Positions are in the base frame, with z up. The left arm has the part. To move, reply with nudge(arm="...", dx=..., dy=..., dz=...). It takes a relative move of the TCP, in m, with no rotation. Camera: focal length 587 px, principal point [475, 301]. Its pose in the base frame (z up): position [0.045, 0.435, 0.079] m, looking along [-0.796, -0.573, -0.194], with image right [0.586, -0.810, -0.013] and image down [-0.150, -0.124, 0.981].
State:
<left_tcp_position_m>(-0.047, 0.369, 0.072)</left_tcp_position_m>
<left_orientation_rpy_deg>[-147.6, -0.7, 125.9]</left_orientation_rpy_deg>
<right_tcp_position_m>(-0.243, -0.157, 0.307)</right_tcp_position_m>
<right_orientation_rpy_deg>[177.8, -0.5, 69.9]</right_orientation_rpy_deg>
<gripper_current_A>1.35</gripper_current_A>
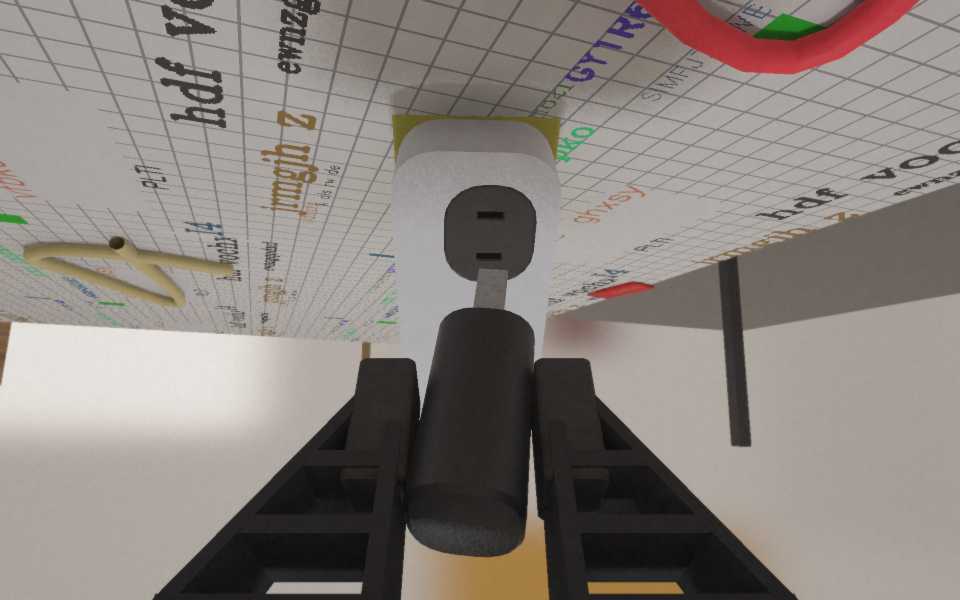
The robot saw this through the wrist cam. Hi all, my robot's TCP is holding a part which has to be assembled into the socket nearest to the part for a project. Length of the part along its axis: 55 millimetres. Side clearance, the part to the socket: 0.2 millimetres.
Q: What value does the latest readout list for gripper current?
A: 1.35 A
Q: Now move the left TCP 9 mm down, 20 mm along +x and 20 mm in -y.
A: nudge(arm="left", dx=0.020, dy=-0.020, dz=-0.009)
